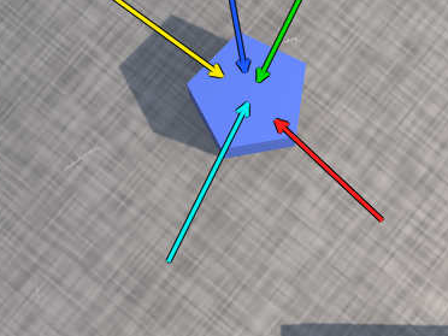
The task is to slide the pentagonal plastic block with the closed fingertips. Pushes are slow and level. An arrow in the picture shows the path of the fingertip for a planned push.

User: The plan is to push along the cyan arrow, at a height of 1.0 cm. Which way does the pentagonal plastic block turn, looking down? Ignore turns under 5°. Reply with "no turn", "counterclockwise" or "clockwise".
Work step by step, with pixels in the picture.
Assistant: The push goes from (168, 260) to (246, 104).
In the picture, it goes mostly up.
The center of mass is at (250, 98).
The push's line passes through the center of mass.
Pushing up, through the center of mass, slides it with almost no turn.
Answer: no turn
